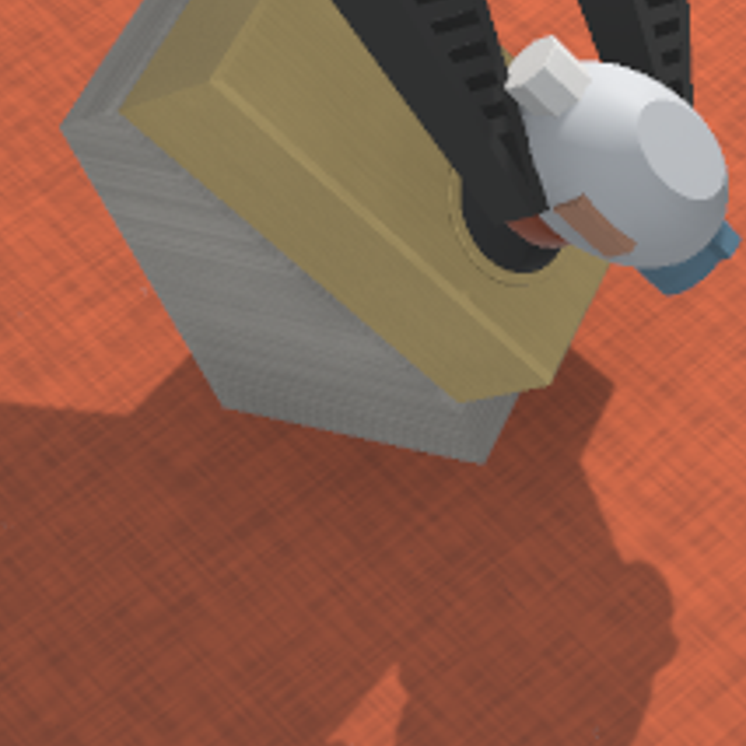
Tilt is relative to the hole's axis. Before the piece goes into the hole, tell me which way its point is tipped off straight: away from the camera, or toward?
Away

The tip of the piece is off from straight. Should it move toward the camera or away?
toward

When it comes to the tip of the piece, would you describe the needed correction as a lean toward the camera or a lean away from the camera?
Toward

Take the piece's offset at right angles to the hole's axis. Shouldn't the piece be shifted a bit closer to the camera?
No

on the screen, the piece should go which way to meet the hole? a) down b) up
a

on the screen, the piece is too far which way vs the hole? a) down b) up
b

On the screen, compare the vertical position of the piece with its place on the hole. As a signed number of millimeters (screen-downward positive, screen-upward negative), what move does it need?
+2.9 mm
